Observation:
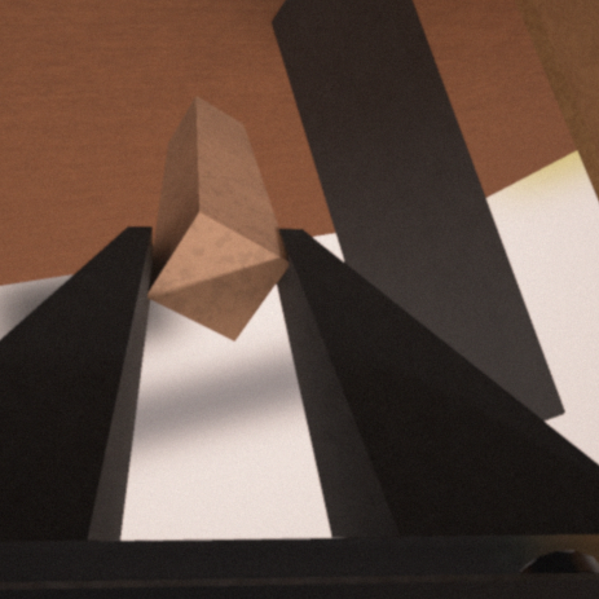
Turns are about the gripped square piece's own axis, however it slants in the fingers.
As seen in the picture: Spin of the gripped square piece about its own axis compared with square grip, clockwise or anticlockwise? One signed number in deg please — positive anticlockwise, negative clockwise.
-30

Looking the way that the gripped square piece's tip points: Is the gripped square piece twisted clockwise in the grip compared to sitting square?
Yes
